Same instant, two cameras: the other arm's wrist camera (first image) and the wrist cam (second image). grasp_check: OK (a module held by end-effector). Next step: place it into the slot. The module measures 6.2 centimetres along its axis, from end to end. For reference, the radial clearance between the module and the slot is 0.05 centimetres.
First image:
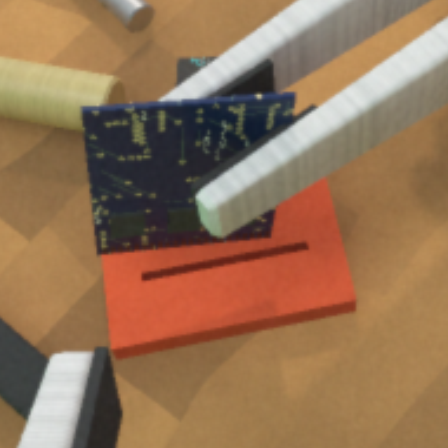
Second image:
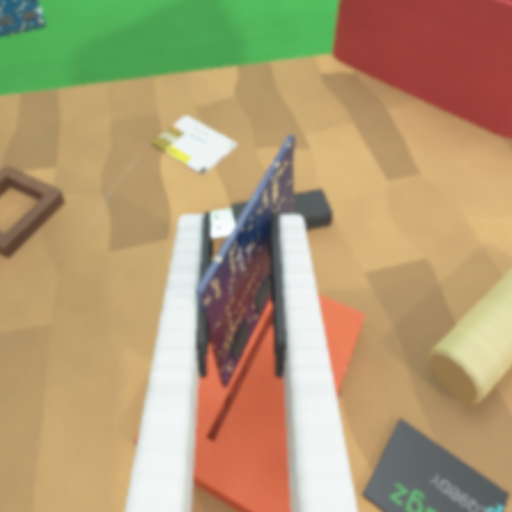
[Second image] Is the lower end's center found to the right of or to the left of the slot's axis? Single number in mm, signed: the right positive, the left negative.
3.7
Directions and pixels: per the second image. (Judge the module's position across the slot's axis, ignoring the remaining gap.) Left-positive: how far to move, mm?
3.7 mm
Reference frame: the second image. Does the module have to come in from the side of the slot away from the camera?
Yes
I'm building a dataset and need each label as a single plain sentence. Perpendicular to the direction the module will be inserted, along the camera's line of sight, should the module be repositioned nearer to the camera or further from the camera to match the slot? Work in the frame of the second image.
It should be repositioned nearer to the camera.
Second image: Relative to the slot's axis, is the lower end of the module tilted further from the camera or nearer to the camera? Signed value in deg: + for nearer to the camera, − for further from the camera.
-8
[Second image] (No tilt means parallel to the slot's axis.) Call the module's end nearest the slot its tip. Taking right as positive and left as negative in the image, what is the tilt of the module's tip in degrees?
3°
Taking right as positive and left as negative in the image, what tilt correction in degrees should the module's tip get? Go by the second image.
-3°
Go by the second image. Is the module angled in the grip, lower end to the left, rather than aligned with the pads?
no
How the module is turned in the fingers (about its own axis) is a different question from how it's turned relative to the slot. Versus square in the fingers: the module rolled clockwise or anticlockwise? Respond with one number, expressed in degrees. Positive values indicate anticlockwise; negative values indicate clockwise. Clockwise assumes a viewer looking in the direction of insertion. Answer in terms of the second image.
-28
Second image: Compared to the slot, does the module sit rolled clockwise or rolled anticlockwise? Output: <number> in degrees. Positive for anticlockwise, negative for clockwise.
-1
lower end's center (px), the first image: [185, 244]
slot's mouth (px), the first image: [225, 261]
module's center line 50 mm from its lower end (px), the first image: [189, 134]
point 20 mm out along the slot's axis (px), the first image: [218, 226]
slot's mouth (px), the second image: [246, 365]
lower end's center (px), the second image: [259, 316]
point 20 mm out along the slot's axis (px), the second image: [246, 333]
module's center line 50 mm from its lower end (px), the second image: [252, 232]
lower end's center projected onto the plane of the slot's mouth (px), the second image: [259, 339]
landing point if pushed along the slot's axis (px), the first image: [191, 268]
